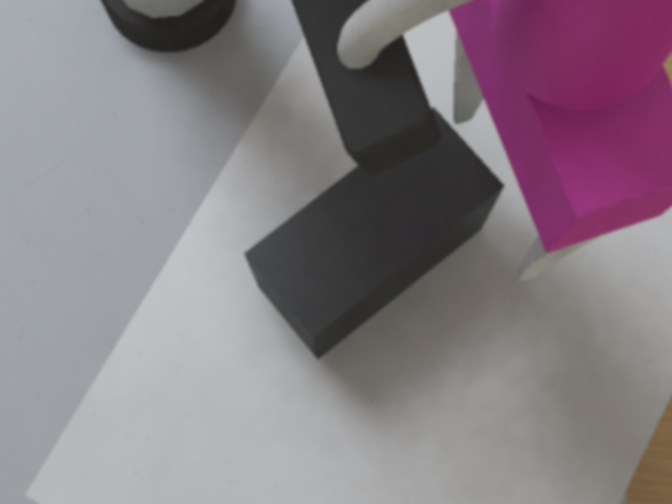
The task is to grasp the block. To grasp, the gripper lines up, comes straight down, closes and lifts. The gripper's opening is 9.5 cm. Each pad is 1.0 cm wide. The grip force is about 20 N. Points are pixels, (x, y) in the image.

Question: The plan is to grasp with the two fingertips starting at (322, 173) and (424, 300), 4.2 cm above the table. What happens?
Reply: It's held firmly, and lifts cleanly.
